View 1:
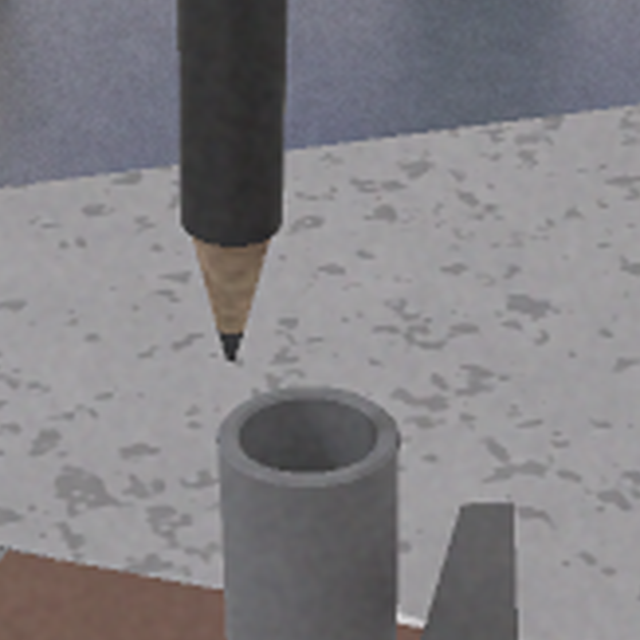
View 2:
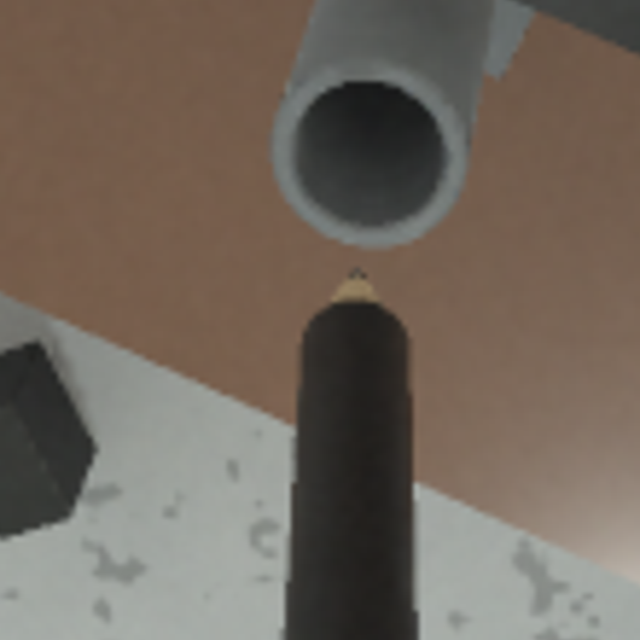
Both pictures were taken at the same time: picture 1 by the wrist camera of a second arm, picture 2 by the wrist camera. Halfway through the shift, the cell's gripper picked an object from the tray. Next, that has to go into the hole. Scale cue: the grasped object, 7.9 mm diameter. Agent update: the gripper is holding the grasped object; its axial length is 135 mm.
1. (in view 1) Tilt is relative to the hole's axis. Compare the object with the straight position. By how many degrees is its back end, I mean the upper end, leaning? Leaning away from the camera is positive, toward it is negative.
-5.7°

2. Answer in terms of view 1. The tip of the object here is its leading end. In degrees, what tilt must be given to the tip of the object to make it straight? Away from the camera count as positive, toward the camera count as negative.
-5.7°

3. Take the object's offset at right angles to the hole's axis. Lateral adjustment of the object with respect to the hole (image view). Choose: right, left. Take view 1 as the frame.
Right

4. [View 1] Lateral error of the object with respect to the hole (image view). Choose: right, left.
Left

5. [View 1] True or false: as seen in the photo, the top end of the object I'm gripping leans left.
False

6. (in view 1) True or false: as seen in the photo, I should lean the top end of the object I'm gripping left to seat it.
True

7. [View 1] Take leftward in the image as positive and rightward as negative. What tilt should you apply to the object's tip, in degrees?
-2.5°
